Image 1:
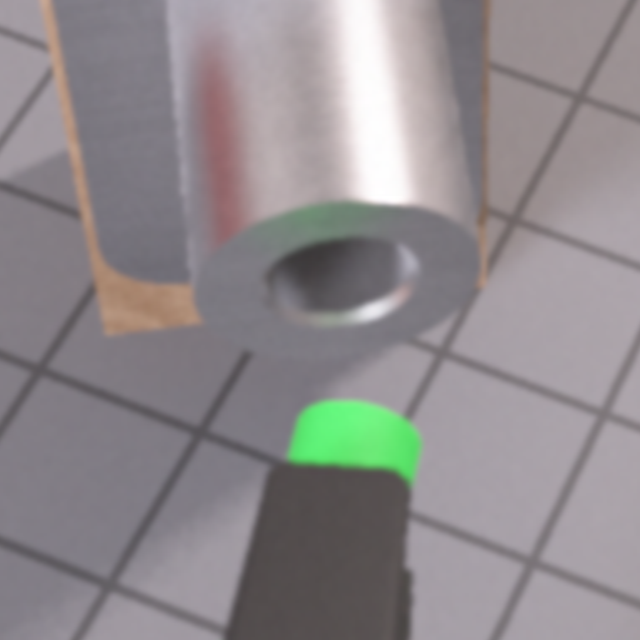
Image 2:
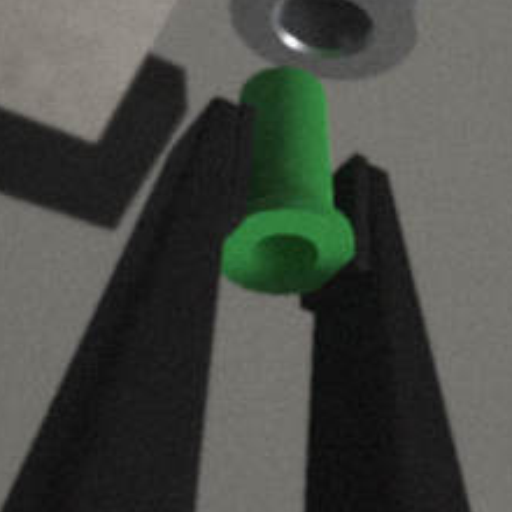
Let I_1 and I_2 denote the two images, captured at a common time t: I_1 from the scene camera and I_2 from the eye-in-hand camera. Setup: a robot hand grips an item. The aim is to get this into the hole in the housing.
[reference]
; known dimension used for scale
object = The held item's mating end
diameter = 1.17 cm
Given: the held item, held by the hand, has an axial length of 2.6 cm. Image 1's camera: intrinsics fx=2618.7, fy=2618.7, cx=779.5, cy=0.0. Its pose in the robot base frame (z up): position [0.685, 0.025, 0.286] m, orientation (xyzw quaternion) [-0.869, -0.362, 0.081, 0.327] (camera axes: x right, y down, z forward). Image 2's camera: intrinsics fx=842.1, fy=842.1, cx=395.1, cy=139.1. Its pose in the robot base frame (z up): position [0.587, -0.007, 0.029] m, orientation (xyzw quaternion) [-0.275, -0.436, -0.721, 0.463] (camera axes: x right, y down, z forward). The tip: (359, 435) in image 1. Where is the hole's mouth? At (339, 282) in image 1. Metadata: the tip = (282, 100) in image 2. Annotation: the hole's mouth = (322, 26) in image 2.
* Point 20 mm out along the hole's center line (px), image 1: (363, 466)
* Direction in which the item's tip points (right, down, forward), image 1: [0.11, -0.75, 0.65]
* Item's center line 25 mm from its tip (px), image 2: (284, 246)
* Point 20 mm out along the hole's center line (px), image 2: (300, 143)
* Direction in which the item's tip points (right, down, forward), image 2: [-0.10, -0.71, 0.70]
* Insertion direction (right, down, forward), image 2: [0.10, -0.86, 0.51]
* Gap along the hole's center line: 15 mm
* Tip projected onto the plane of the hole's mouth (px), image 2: (300, 15)
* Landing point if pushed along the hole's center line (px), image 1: (342, 303)
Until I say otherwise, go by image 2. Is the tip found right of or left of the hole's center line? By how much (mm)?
Left, 3 mm
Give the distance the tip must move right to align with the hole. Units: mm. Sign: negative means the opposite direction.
+3
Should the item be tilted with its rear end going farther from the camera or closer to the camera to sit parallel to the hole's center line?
Farther
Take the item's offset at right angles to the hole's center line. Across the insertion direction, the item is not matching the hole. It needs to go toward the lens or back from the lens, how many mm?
Back from the lens, 1 mm.
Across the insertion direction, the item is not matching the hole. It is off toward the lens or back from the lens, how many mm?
Toward the lens, 1 mm.
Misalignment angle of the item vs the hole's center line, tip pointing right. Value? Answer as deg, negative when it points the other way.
-8
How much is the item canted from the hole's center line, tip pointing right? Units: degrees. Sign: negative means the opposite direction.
-8
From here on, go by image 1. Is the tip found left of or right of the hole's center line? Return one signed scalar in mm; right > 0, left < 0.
0
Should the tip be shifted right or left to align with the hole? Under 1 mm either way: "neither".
neither
